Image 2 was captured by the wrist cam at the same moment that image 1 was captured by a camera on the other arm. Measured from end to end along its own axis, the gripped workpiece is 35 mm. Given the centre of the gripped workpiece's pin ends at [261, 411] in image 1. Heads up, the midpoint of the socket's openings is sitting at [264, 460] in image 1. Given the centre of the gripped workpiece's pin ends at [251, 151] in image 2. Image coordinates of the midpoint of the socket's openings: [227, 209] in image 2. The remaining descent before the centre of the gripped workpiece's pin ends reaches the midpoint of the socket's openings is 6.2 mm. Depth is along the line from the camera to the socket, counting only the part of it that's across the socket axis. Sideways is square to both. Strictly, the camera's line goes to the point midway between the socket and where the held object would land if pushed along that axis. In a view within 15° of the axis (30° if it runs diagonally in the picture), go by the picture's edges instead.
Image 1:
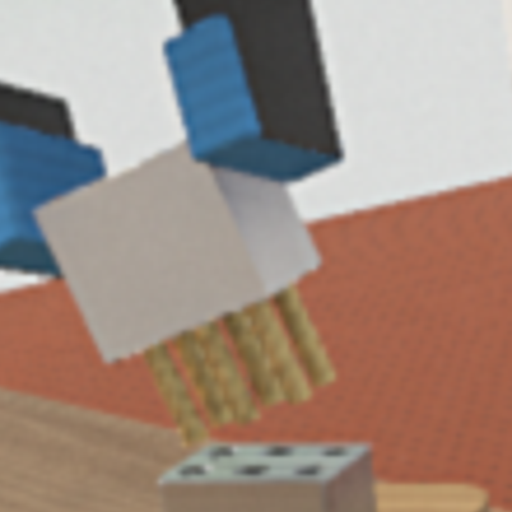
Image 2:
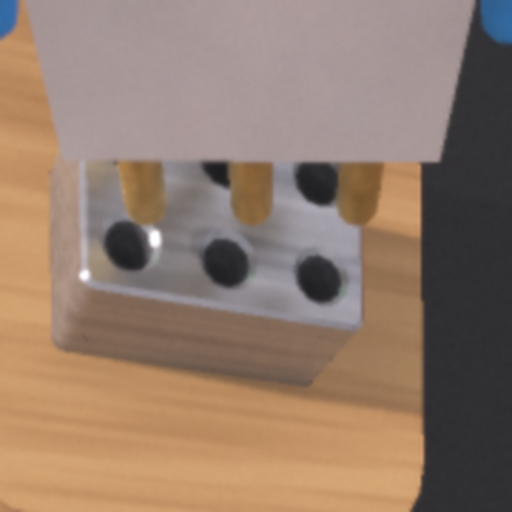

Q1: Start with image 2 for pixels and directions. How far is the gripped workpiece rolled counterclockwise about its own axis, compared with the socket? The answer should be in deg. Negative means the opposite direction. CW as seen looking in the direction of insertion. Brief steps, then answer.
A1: Across its tip, its midline runs from [131, 151] to [371, 151]
Matched to the socket, that would run from [131, 151] to [371, 151]
So it's rolled about 0°
Answer: 0
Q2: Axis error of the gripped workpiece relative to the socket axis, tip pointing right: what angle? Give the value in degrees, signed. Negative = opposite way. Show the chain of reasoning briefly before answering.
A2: Tip at [251, 151]
10 mm back along its center line: [250, 69]
If it were straight, that would be at [298, 71]
The difference has a component of 42.3 px left
At about 15.42 px/mm, that's 42.3 / 15.42 = 2.7 mm
Its tail end leans asin(2.7 / 10) = 16° that way, so its tip points right
Answer: 16
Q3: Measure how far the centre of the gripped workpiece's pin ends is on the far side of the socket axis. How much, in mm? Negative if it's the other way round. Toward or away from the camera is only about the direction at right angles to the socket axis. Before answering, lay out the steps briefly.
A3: Image 2: tip at [251, 151], socket at [227, 209]
Image 1: tip at [261, 411], socket at [264, 460]
Let g be the gap along the axis, d the offset away from image 2's camera, and s the offset to the right in image 2
s ≈ -0.7 mm
In image 2 it looks 4.2 mm out along the axis: 0.55 g + 0.83 d = 4.2
In image 1 it looks 6.3 mm out along the axis: 0.96 g + 0.15 d - 0.22 s = 6.3
Solving: g = 6.3 mm, d = 0.9 mm
Answer: 0.9
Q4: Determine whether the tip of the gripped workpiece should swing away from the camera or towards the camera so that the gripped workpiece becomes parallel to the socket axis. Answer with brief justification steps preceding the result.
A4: Tip at [251, 151]
10 mm back along its center line: [250, 69]
If it were straight, that would be at [298, 71]
The difference has a component of 23.5 px towards the camera
At about 12.88 px/mm, that's 23.5 / 12.88 = 1.8 mm
Its tail end leans asin(1.8 / 10) = 10° that way, so its tip points away from the camera
Answer: towards
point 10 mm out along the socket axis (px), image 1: [255, 385]
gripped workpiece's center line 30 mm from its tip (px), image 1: [162, 199]
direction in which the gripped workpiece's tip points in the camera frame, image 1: [0.41, 0.91, 0.11]
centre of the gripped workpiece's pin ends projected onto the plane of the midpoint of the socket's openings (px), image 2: [225, 194]
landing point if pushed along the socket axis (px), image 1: [267, 458]
